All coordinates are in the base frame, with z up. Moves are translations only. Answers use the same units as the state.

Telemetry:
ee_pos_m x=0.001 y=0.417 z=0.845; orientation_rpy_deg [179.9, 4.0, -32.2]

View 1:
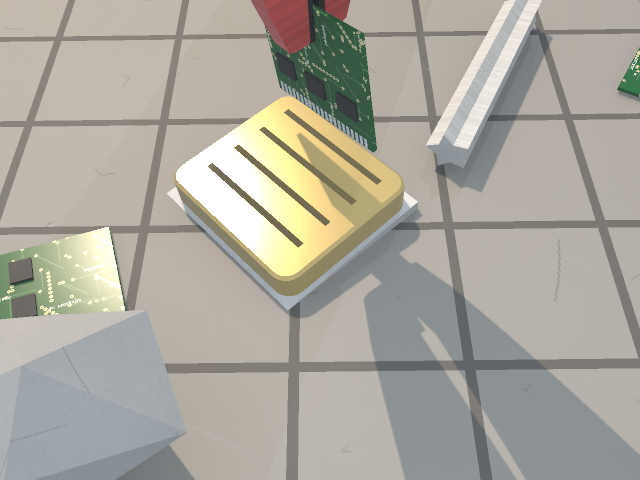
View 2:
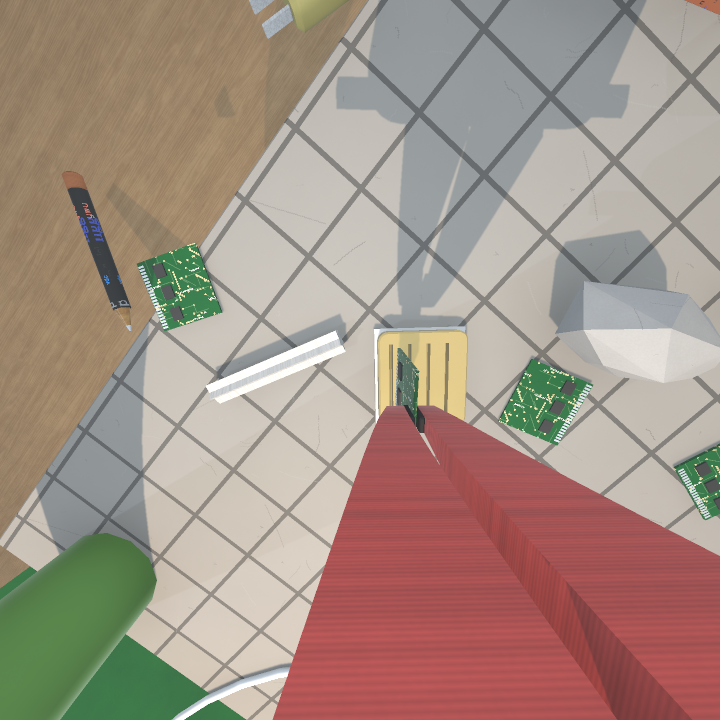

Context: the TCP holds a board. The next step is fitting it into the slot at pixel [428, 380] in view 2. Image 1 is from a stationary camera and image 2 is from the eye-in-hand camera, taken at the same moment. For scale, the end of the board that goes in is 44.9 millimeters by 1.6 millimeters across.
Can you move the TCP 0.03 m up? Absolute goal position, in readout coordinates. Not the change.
x=0.001 y=0.417 z=0.875
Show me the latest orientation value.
[179.9, 4.0, -32.2]
